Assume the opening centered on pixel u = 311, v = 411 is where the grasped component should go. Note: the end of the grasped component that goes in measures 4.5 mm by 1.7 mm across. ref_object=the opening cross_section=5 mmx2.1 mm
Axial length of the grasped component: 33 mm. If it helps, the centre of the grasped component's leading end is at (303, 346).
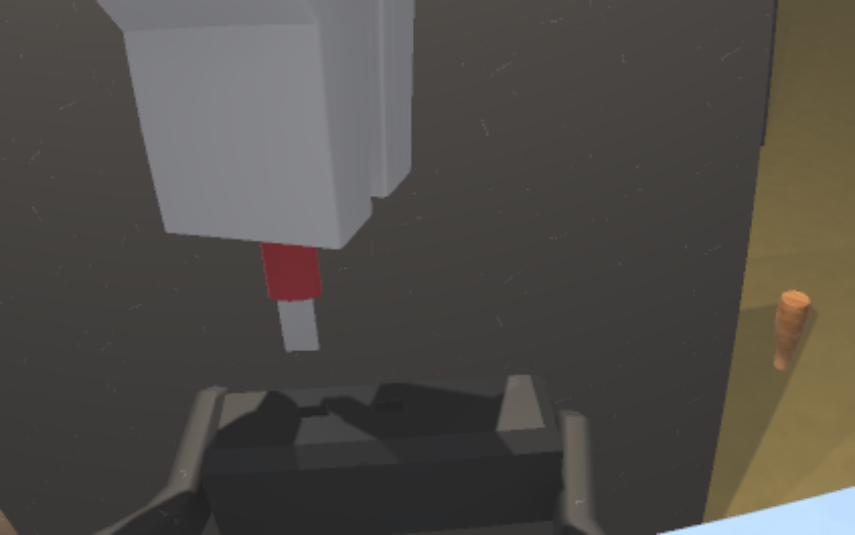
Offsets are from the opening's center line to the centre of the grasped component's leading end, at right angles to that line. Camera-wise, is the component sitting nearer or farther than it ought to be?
farther
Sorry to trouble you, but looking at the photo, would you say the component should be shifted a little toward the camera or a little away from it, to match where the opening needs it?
toward
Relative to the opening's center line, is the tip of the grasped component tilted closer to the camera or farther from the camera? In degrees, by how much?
3.0° farther
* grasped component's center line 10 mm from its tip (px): (293, 283)
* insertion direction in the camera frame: [-0.06, 0.79, 0.61]
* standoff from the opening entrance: 7 mm
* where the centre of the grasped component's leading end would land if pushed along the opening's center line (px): (309, 389)
